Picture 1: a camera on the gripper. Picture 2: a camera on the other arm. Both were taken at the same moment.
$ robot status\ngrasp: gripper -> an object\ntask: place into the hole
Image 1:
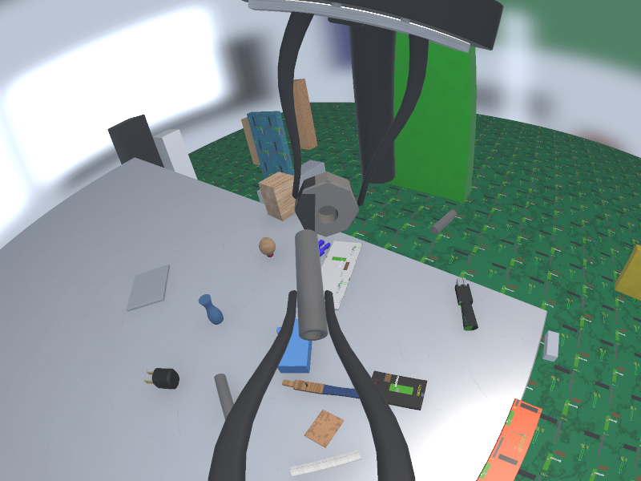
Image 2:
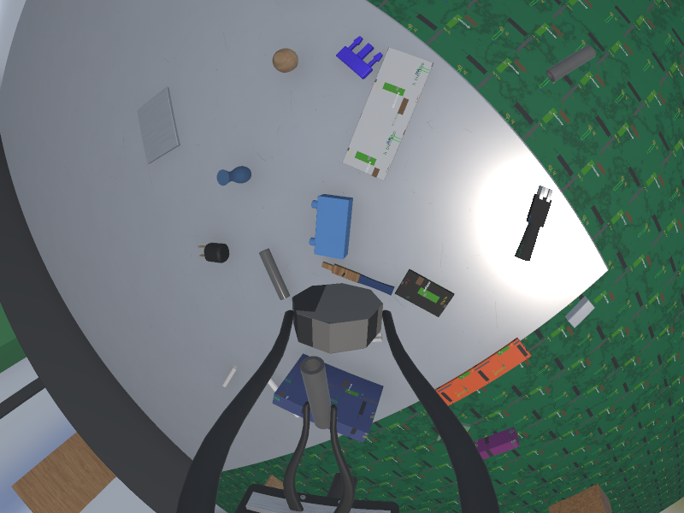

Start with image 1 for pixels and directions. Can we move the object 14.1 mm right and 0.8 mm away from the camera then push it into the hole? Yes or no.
No. Tilt the object's tail end 3° left and 12° towards the camera, pivoting on its tip. Then make that move, and slide it straight in.
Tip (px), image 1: [306, 237]
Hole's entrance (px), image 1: [327, 214]
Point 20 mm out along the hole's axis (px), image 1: [329, 231]
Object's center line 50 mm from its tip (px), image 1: [311, 311]
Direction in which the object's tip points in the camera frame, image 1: [-0.08, -0.72, 0.69]
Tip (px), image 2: [312, 365]
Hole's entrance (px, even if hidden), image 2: [338, 326]
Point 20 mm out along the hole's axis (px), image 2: [337, 357]
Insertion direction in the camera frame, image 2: [0.01, -0.96, -0.28]
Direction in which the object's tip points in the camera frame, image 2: [-0.07, -0.89, -0.46]
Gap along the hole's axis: 26.8 mm
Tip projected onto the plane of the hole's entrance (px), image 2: [310, 324]
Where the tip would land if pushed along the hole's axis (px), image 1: [306, 214]
